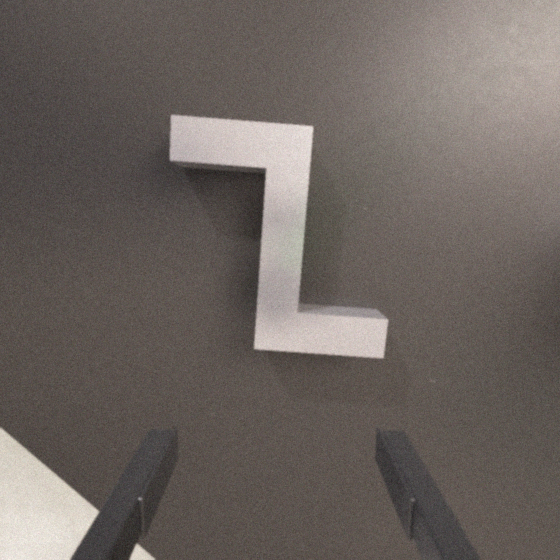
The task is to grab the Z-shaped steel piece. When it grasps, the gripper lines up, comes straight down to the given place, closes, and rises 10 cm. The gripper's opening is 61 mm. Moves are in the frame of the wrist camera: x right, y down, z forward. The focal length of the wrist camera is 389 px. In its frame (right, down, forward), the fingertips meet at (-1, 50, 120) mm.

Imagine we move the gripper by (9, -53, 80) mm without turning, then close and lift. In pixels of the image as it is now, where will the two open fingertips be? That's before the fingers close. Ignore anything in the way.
(236, 273) and (355, 274)

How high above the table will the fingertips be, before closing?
19 mm

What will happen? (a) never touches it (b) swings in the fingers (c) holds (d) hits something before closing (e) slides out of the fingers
c
